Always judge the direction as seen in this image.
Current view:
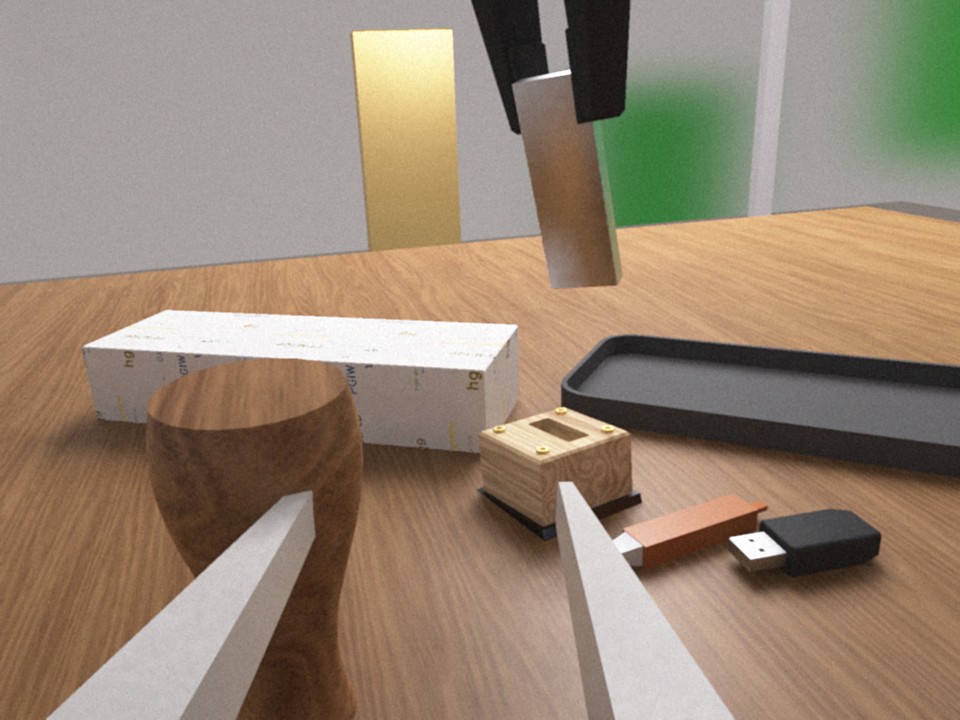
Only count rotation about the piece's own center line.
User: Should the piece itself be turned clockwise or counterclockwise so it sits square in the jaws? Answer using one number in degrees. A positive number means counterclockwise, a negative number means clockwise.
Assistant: -27.0
